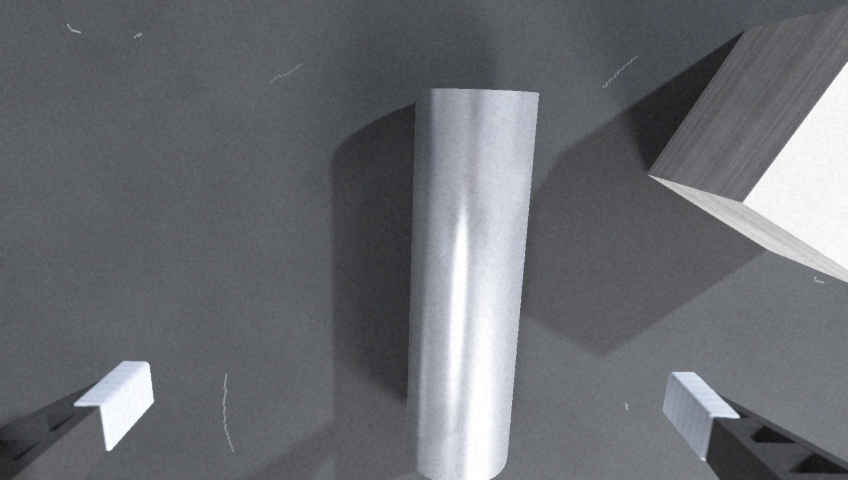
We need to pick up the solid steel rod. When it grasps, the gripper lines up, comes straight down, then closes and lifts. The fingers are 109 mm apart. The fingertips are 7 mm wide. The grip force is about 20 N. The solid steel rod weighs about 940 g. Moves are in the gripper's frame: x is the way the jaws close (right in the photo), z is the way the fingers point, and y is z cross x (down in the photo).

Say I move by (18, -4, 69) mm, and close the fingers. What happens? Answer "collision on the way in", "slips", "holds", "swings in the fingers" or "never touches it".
holds
